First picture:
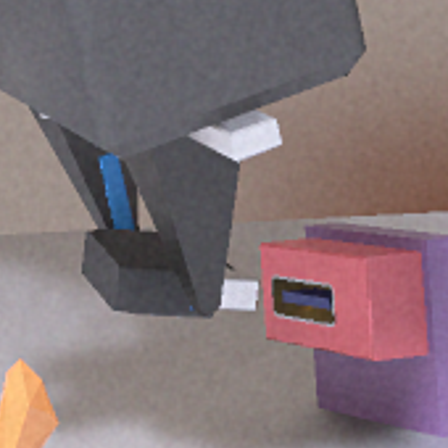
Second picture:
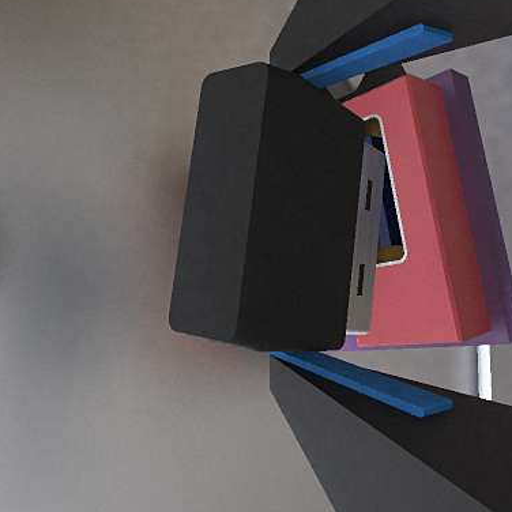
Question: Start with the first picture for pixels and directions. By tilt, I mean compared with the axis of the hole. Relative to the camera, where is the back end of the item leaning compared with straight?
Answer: Away from the camera

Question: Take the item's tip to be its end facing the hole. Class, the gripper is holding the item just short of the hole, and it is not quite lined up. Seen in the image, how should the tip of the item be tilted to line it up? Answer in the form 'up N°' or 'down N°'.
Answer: up 9°

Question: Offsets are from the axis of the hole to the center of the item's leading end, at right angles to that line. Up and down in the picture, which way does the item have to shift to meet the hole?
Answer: Down

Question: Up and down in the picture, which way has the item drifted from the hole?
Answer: Up

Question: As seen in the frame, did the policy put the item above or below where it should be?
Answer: Above

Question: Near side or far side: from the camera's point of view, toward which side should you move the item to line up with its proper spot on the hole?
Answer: Far side
